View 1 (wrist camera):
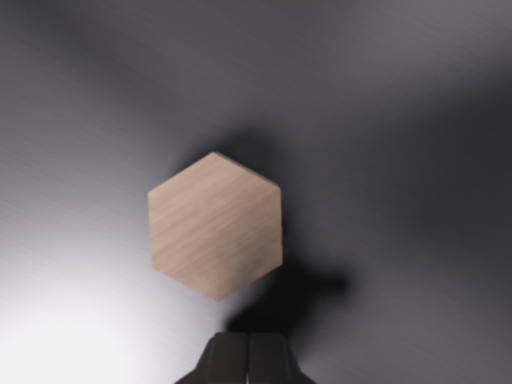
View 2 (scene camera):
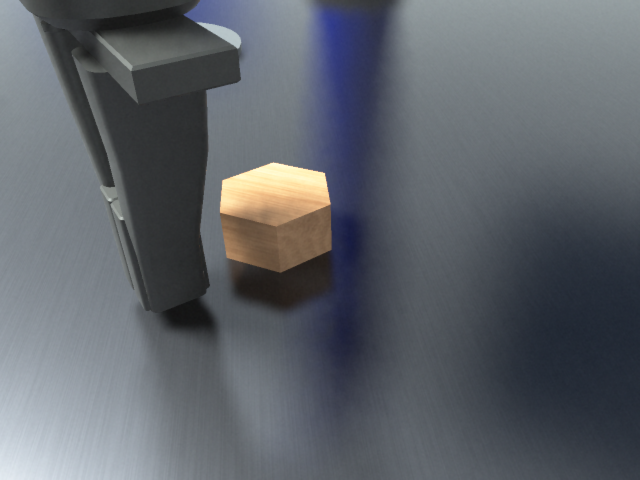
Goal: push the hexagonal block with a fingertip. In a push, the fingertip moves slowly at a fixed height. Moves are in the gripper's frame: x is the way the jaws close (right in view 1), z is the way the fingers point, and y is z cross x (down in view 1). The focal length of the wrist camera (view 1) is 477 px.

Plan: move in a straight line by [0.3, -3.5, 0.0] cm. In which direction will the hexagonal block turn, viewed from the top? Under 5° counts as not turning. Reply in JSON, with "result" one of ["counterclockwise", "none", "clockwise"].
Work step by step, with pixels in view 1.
The push goes from [248, 364] to [262, 241].
In view 1, it goes mostly up.
The center of mass is at [218, 223].
The push's line passes right of the center of mass.
Pushing up, right of the center of mass, turns it counterclockwise.
Answer: {"result": "counterclockwise"}
